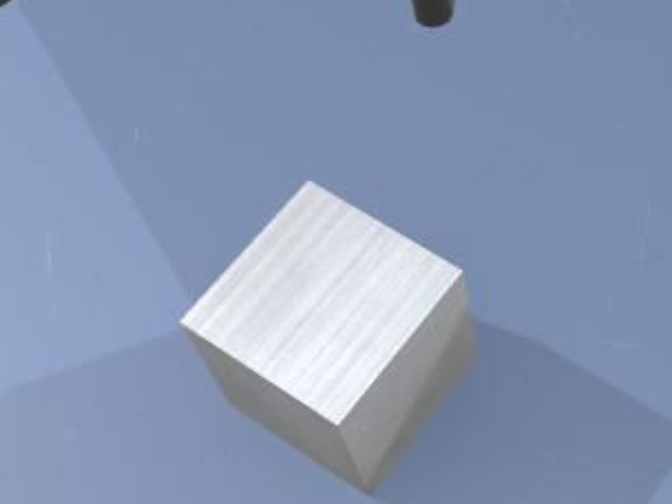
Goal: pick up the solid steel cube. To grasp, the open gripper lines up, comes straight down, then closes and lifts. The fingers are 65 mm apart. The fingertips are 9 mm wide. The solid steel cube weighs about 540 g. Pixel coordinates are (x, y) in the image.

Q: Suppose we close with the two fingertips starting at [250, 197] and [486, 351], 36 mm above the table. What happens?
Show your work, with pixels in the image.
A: Way in: clear.
The fingers overlap it by 5 mm from their tips.
Width at the pads: 41 mm
Once gripped, the pads press on it head-on.
Weight: about 540 g
Center of mass: [339, 341], 11 mm horizontally from the middle of where it's gripped
The pads can hold that.
Answer: It's held firmly, and lifts cleanly.
